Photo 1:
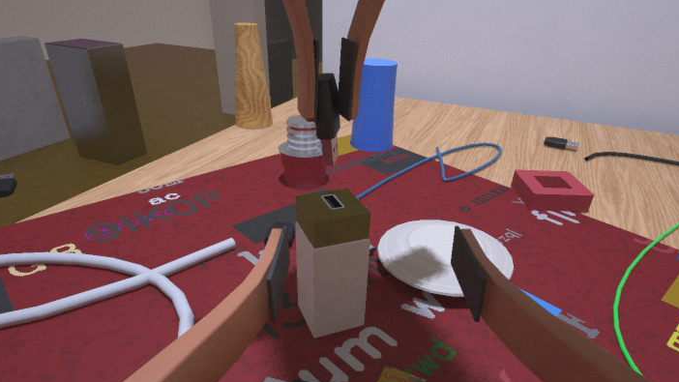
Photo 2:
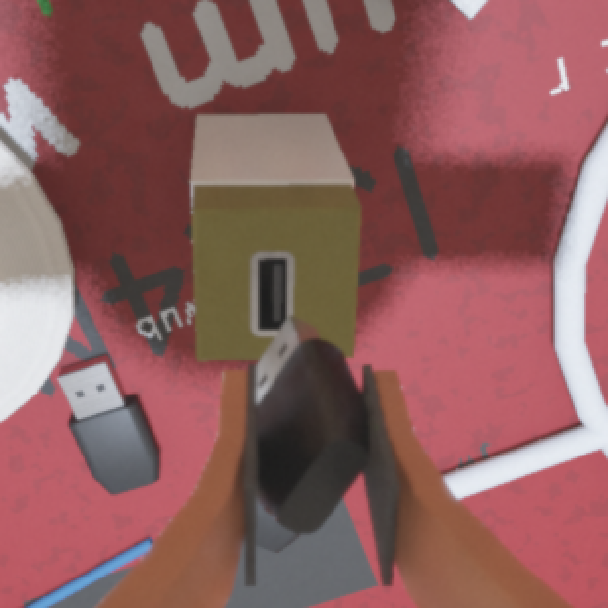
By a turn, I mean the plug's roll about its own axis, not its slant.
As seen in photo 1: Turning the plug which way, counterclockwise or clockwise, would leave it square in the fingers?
counterclockwise
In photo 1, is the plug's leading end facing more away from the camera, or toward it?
away
